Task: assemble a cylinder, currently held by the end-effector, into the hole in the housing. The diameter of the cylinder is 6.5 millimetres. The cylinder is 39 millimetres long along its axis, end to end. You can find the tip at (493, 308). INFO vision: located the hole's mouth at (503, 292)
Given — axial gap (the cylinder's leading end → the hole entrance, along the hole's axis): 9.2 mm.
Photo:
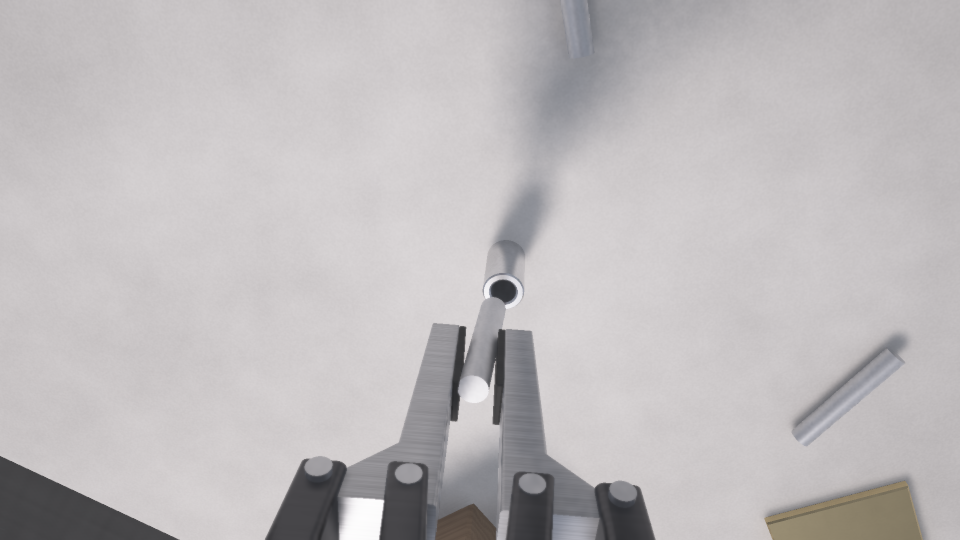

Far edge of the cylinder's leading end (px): (492, 319)
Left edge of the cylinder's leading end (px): (480, 307)
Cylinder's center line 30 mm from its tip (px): (478, 366)
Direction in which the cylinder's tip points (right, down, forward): [0.12, -0.37, 0.92]
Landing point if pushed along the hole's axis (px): (495, 291)
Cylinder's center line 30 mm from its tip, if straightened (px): (486, 376)
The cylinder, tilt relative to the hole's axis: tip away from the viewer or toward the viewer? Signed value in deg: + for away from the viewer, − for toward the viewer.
5
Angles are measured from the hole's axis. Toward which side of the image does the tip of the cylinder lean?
Right
